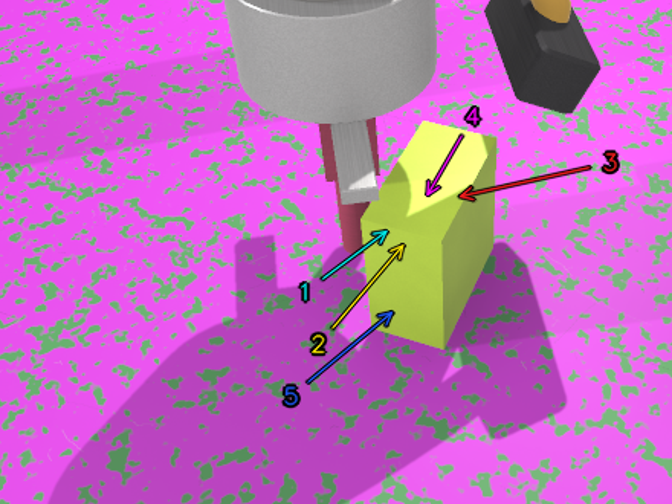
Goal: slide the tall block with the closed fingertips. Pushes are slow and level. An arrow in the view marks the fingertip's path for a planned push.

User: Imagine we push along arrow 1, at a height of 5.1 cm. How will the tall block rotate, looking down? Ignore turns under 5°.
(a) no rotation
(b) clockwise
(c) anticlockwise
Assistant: a
